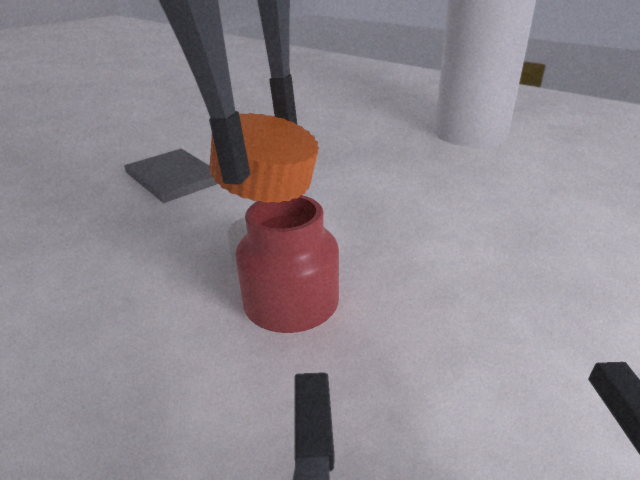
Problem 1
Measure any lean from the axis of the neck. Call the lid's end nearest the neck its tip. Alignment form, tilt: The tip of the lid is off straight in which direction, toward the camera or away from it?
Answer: The tip is off straight by 6° away from the camera.

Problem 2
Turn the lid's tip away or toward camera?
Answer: toward

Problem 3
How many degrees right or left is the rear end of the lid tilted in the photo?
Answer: 13° right.

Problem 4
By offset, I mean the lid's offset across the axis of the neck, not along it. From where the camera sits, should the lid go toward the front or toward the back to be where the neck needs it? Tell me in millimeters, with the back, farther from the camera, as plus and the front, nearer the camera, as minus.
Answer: +6.5 mm

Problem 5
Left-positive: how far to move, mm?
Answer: -9.4 mm

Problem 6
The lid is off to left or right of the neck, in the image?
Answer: Left

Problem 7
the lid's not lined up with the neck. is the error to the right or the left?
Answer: to the left
